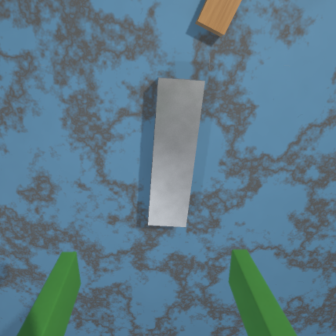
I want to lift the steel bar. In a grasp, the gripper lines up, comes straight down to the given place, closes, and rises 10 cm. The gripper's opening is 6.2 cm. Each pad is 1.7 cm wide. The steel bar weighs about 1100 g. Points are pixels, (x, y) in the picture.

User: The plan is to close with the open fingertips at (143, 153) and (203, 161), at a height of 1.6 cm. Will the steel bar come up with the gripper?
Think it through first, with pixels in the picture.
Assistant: Way in: clear.
The fingers overlap it by 0.7 cm from their tips.
Width at the pads: 4.2 cm
Once gripped, the pads press on it head-on.
Weight: about 1100 g
Center of mass: (172, 156), 0.0 cm horizontally from the middle of where it's gripped
The pads can hold that.
Answer: Yes.
